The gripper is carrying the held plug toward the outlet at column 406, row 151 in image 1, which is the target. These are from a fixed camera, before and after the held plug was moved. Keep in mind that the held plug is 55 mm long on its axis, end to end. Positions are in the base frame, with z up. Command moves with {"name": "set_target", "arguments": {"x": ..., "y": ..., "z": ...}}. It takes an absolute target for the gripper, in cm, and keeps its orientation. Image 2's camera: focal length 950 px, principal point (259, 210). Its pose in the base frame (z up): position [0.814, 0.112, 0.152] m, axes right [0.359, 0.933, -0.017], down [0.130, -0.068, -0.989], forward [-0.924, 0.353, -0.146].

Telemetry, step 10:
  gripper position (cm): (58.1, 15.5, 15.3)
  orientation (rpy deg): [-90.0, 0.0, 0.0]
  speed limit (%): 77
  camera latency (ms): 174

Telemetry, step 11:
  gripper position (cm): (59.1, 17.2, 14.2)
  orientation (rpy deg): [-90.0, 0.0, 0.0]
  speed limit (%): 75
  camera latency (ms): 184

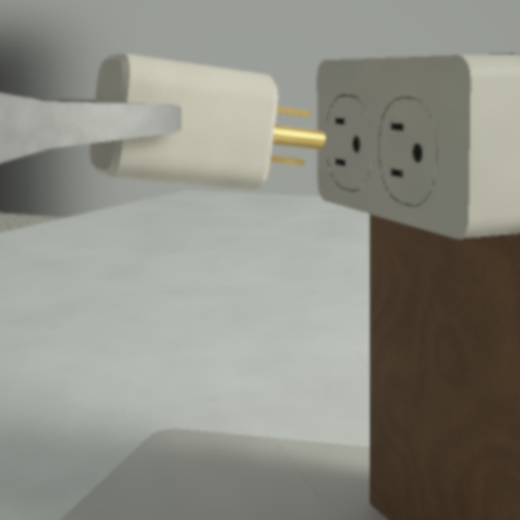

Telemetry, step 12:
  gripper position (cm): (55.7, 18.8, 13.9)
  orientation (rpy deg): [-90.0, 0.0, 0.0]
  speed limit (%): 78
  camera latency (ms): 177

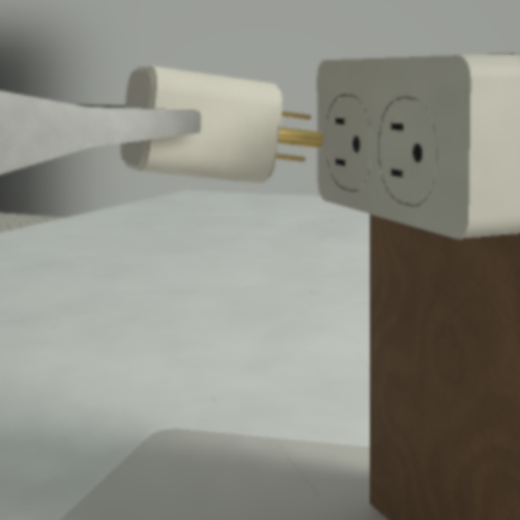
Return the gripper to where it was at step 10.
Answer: {"name": "set_target", "arguments": {"x": 58.1, "y": 15.5, "z": 15.3}}
